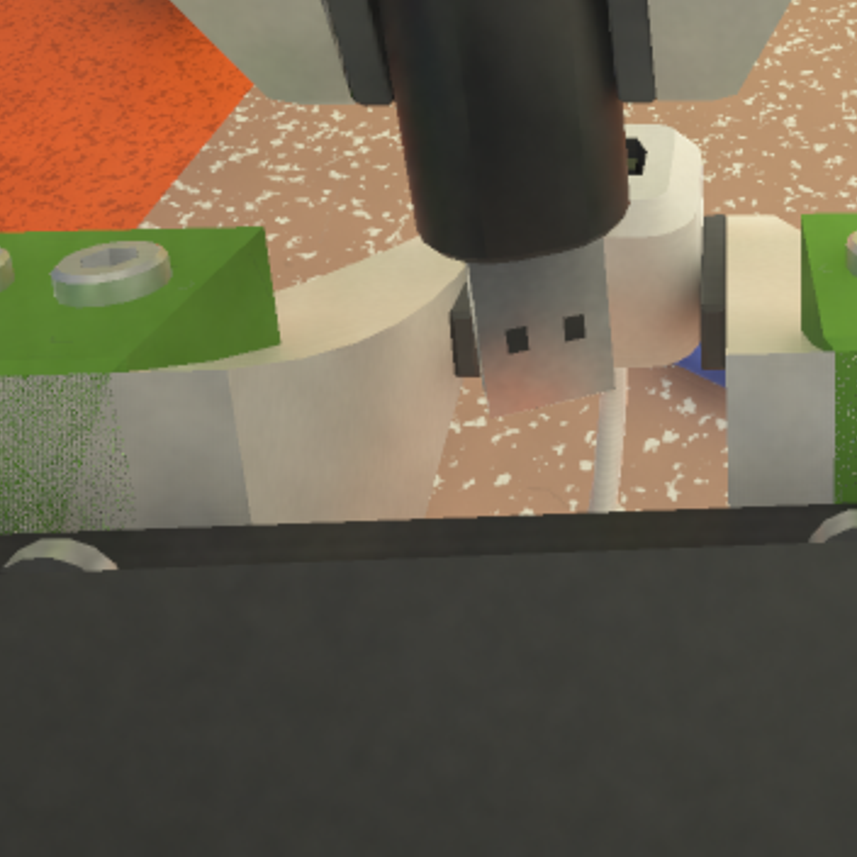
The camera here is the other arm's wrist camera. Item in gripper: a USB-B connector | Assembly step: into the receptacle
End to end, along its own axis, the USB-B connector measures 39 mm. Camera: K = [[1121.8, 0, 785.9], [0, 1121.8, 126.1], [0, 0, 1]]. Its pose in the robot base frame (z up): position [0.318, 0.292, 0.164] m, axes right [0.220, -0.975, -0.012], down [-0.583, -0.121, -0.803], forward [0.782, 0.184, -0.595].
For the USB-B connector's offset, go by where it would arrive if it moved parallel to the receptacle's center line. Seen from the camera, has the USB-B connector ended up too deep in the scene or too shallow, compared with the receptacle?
Too shallow
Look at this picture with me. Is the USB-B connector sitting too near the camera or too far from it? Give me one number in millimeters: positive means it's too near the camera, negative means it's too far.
+31.3 mm
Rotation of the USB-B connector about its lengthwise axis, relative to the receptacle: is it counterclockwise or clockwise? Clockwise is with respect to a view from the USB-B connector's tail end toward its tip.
Counterclockwise
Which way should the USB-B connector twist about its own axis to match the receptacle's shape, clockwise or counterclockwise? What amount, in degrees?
20 degrees clockwise
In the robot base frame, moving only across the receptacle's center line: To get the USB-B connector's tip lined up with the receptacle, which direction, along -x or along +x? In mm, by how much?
30.2 mm +x
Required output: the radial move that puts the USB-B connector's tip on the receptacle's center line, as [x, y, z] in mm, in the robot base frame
[30.2, 7.9, -5.9]
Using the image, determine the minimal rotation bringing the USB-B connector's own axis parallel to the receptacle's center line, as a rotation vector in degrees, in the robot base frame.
[0, 0, 0]
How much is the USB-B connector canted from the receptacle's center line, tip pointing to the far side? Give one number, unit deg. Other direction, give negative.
0
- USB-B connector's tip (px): (544, 373)
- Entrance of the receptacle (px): (600, 156)
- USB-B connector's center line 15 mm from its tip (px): (520, 175)
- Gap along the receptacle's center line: 0.1 mm
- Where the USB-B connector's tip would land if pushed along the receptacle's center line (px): (544, 375)
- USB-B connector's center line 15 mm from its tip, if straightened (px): (520, 175)
